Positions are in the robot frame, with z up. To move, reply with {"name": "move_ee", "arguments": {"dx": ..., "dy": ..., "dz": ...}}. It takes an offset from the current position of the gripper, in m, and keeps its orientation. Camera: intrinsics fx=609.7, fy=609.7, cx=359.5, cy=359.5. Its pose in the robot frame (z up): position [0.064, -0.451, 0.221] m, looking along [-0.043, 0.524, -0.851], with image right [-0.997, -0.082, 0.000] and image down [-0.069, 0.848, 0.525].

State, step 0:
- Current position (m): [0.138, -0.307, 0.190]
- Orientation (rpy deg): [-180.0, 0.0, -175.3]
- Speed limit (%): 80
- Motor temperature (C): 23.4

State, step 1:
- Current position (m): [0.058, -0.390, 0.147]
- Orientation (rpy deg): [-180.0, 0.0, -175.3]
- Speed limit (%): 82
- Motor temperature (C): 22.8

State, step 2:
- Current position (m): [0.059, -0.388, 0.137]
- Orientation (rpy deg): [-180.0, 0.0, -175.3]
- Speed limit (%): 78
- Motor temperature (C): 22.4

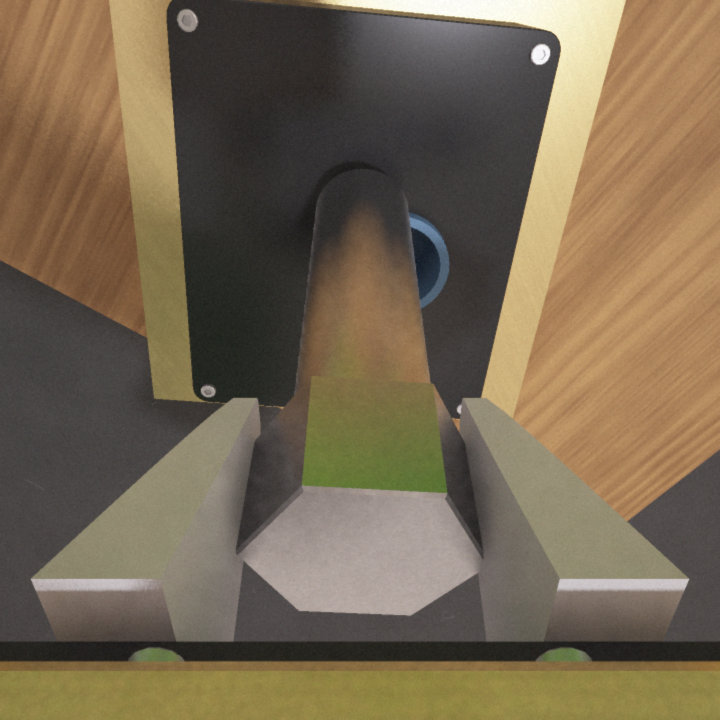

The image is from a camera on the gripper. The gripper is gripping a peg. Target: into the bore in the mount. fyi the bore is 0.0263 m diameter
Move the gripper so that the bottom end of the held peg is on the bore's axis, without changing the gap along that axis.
{"name": "move_ee", "arguments": {"dx": -0.012, "dy": 0.019, "dz": 0.000}}
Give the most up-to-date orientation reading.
[-180.0, 0.0, -175.3]
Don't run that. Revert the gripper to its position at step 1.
{"name": "move_ee", "arguments": {"dx": -0.001, "dy": -0.002, "dz": 0.010}}
